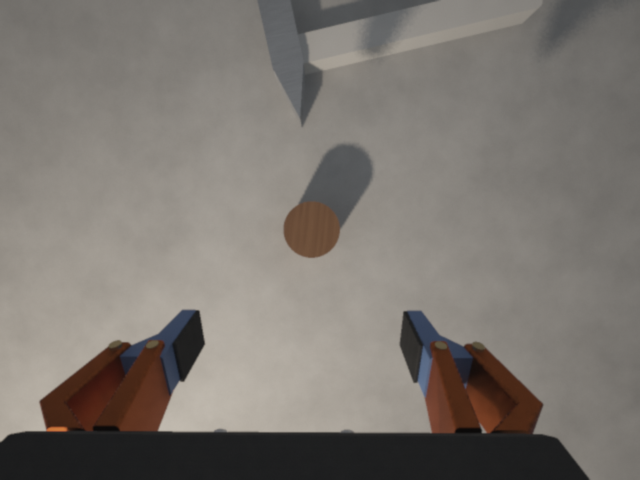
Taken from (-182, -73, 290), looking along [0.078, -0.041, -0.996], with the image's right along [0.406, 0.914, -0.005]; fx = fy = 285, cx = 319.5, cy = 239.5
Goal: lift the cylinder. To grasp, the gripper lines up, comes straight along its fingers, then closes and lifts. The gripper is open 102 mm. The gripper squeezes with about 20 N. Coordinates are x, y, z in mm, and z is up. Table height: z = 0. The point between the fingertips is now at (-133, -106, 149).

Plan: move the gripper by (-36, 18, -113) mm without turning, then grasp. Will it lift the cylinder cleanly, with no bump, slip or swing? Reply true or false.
true
